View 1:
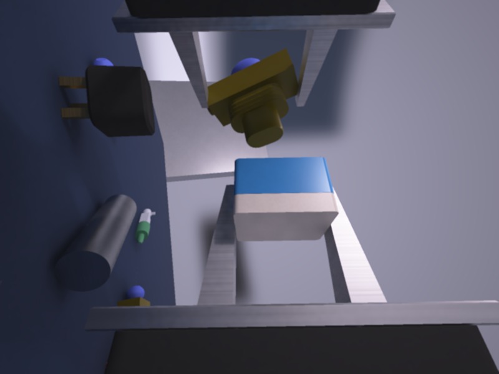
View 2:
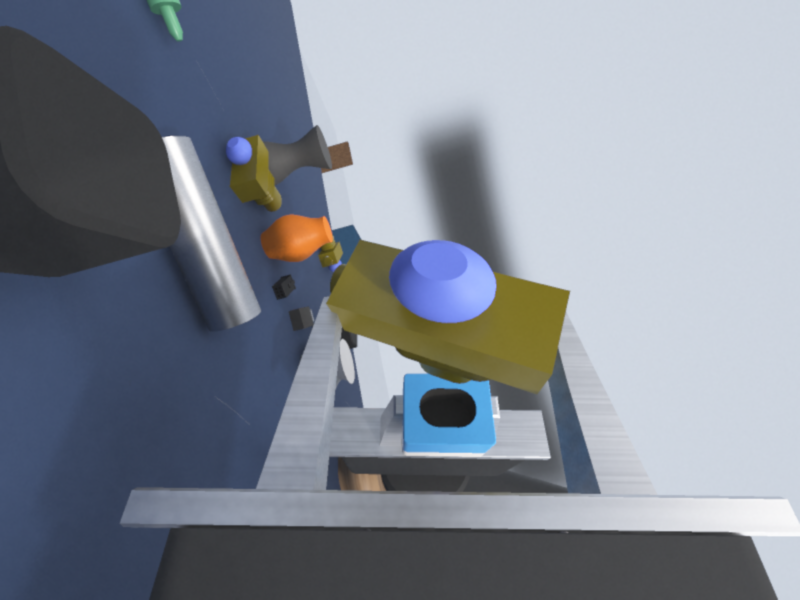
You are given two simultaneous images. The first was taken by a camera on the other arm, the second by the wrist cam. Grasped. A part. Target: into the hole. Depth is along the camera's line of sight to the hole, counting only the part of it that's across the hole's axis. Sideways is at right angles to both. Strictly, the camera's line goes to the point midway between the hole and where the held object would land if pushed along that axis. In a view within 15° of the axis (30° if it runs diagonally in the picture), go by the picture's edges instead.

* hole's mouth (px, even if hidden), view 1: (277, 177)
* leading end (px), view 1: (265, 137)
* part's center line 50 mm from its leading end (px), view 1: (249, 78)
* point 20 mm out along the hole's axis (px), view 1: (273, 144)
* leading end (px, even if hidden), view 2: (448, 361)
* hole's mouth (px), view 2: (447, 407)
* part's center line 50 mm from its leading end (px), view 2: (441, 291)
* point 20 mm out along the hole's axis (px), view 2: (455, 391)
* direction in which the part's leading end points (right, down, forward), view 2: [0.15, 0.48, 0.87]
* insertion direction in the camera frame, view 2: [-0.02, 0.55, 0.84]
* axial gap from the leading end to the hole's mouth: 31.1 mm
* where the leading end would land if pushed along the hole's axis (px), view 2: (438, 390)
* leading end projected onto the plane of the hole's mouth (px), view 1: (268, 186)
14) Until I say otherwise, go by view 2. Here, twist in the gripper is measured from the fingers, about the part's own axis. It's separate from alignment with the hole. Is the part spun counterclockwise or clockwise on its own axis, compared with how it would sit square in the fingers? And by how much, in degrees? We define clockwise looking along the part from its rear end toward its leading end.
clockwise, 21.2°
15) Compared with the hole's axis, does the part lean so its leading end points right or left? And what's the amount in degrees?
right, 6.8°
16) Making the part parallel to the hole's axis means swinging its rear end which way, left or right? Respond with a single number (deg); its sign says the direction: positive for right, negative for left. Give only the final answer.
6.8
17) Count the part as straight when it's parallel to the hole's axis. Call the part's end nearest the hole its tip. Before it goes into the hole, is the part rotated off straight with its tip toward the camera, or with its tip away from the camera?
It's rotated with its tip away from the camera.
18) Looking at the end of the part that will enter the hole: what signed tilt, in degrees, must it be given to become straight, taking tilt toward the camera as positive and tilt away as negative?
7.8°
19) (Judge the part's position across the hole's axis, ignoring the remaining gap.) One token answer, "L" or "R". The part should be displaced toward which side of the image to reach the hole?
R
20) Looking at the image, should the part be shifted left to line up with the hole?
No
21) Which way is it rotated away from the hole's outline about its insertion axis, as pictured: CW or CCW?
CW
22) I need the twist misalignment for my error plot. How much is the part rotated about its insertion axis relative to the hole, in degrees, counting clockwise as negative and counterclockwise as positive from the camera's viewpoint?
-21.6°
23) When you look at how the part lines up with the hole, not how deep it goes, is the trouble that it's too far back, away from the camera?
Yes
